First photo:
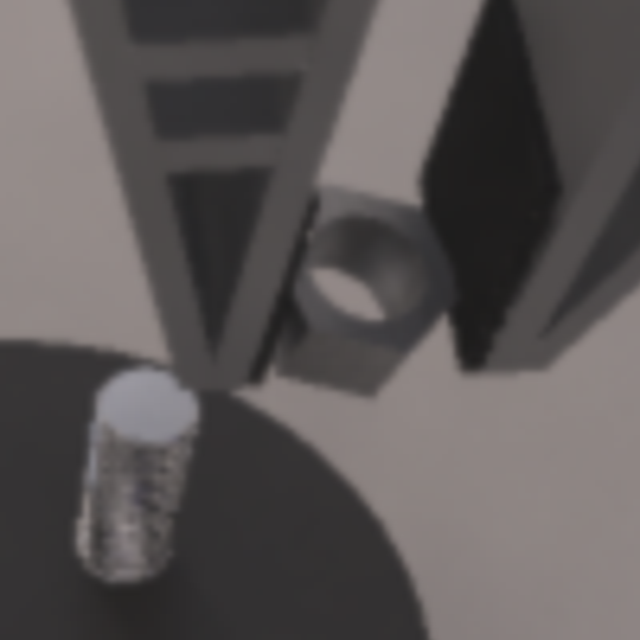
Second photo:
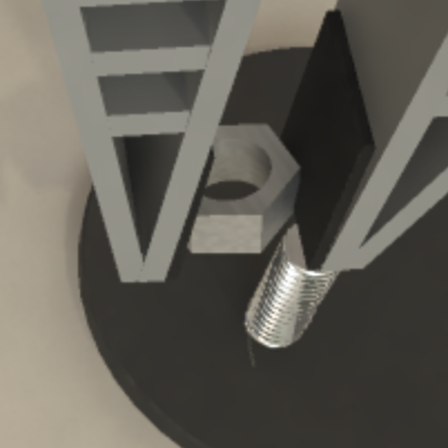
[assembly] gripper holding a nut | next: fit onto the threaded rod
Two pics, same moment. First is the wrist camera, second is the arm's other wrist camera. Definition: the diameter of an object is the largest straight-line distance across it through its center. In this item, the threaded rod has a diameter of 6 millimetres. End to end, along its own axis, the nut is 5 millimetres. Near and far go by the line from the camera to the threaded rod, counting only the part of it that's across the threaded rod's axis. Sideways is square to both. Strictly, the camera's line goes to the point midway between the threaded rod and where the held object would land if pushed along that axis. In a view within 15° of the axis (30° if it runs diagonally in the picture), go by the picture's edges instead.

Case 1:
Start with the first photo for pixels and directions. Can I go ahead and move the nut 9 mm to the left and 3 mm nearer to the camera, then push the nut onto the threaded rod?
No. Tilt the nut's top 14 deg to the left and 6 deg further from the camera, pivoting on its bottom. Then make that move, and push it straight on.
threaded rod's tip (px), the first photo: (148, 404)
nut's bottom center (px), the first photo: (328, 318)
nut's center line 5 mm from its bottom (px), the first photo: (366, 268)
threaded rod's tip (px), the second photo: (315, 246)
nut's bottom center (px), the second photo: (229, 210)
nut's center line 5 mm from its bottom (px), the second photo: (229, 170)
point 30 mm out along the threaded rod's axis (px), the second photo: (440, 22)
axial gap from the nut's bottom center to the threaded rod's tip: 7 mm
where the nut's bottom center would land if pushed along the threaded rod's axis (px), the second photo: (211, 251)
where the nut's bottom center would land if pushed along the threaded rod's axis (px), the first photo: (307, 396)
